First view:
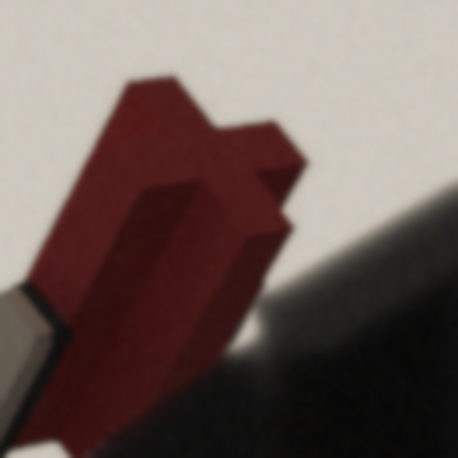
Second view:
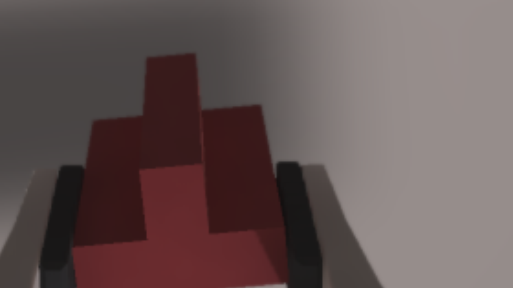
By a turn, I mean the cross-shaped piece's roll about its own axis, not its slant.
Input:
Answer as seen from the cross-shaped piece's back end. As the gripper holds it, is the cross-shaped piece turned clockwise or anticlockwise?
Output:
Anticlockwise
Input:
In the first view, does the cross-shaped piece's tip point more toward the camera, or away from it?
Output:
Toward
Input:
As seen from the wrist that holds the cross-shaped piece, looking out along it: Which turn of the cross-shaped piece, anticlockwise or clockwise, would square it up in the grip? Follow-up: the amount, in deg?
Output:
Clockwise, 5°
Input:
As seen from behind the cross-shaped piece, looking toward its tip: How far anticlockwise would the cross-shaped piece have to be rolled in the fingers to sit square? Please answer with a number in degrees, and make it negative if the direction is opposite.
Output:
-5
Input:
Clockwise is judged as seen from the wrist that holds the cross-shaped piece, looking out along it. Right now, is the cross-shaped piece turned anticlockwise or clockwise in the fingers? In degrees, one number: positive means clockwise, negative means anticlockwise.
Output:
-5
